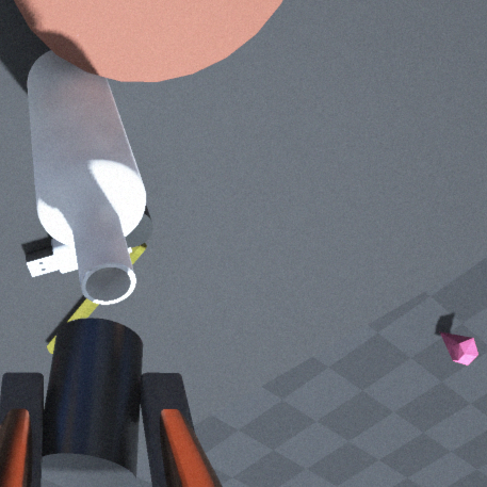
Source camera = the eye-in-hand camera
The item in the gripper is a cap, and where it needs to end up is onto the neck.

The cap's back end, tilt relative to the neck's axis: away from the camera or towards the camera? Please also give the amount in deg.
Away, 12°

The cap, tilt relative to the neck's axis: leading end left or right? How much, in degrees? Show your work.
Leading end at (99, 340)
20 mm back along its center line: (87, 449)
If it were straight, that would be at (115, 436)
The difference has a component of 30.8 px left
At about 5.89 px/mm, that's 30.8 / 5.89 = 5.2 mm
Its back end leans asin(5.2 / 20) = 15° that way, so its leading end points right
=> Right, 15°

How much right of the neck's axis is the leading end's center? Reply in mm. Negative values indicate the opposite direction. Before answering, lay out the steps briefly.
Leading end at (99, 340), neck at (108, 284)
Gap along the axis ≈ 13.7 mm
Pushed straight on, it lands at (90, 288)
Its miss has a component of 18.3 px left
Scale that way ≈ 4.63 px/mm
Offset = 18.3 / 4.63 = 4.0 mm
=> -4.0

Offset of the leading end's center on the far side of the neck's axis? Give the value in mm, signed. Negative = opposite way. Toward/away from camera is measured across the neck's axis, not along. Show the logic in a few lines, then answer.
Leading end at (99, 340), neck at (108, 284)
Gap along the axis ≈ 13.7 mm
Pushed straight on, it lands at (90, 288)
Its miss has a component of 0.9 px away from the camera
Scale that way ≈ 3.41 px/mm
Offset = 0.9 / 3.41 = 0.3 mm
=> 0.3
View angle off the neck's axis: 45°
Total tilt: 19°
